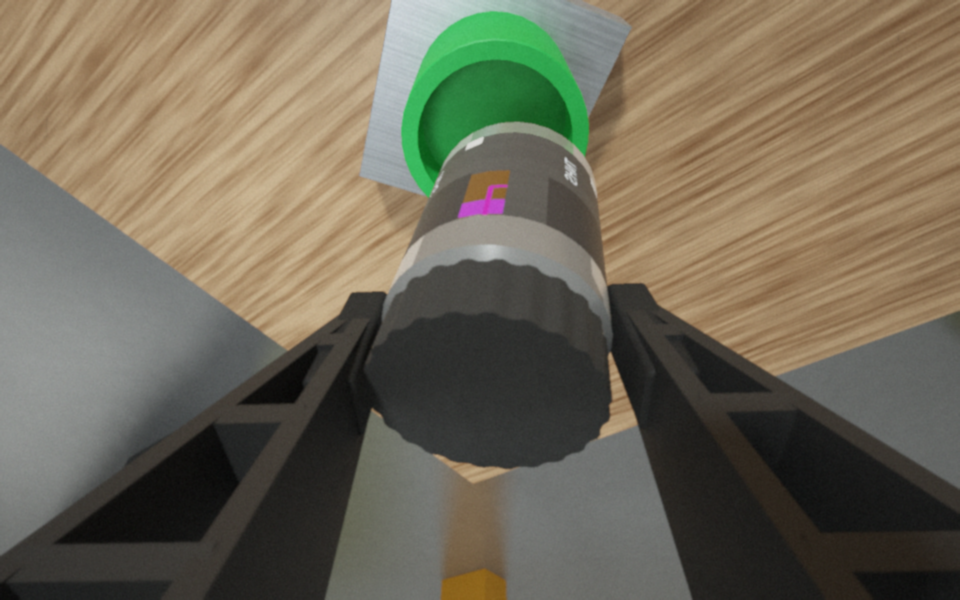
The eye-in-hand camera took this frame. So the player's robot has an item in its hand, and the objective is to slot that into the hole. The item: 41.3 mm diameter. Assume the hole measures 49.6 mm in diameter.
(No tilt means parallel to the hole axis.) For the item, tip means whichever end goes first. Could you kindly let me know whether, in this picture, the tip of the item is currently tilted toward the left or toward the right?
The tip is tilted toward the right.
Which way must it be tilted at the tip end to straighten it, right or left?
left
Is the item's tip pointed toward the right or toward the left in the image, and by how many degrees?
Toward the right, 7°
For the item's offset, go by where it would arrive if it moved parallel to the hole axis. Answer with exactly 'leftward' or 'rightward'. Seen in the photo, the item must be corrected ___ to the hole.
leftward
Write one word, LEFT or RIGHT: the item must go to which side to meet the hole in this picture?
LEFT
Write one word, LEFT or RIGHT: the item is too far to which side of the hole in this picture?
RIGHT
